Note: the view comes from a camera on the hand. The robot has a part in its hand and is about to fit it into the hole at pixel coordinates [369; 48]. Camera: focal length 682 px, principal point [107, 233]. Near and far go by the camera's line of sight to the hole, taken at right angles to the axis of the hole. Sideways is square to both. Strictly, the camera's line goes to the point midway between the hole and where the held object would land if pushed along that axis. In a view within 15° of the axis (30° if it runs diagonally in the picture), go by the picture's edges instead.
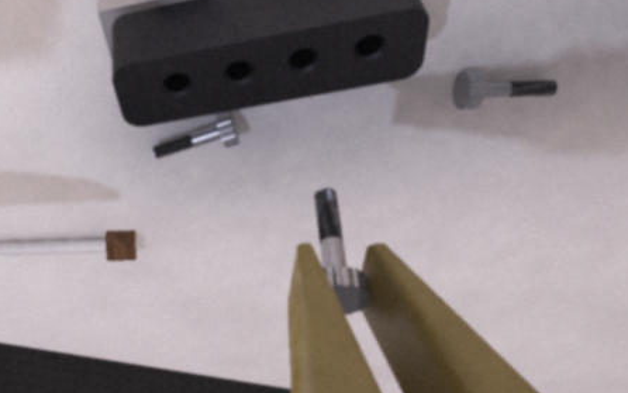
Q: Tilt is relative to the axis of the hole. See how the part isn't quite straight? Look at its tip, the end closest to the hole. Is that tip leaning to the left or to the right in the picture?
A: Right
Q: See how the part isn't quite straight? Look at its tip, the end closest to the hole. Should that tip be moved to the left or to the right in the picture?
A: Left
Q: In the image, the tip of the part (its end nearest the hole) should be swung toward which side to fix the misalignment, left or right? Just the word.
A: left
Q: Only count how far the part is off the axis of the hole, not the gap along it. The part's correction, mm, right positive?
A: 19.2 mm
